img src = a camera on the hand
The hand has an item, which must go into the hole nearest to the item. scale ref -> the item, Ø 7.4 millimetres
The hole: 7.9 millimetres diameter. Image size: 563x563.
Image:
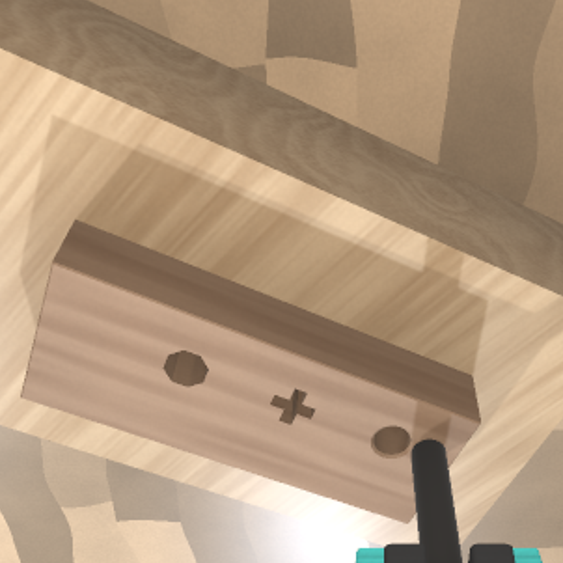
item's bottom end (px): (428, 453)
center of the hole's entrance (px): (392, 442)
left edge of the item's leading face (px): (410, 454)
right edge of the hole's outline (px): (410, 440)
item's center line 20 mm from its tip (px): (436, 517)
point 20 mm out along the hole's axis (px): (396, 509)
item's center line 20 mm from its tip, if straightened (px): (435, 521)
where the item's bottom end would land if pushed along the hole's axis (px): (427, 447)
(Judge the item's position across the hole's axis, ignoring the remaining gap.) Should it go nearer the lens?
Yes
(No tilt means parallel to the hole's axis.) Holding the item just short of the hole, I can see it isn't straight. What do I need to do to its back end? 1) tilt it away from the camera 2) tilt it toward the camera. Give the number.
1
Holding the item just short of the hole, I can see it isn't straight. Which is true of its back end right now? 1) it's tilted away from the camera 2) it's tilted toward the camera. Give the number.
2
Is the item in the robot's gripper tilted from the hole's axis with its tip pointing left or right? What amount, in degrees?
0.5 degrees left
